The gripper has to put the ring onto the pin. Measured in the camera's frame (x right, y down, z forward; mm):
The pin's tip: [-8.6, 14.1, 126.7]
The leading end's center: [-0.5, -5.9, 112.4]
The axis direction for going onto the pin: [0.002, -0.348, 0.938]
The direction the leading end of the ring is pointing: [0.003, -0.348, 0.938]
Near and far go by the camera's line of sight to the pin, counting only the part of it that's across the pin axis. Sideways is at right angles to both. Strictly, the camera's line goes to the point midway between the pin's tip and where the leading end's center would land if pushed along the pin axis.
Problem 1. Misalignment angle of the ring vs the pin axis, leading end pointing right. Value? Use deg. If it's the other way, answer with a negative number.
0
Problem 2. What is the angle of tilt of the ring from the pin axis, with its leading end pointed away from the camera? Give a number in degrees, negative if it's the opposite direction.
0
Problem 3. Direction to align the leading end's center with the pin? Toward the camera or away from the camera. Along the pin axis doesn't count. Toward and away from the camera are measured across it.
away
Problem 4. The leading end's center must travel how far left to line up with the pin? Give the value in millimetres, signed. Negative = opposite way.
6
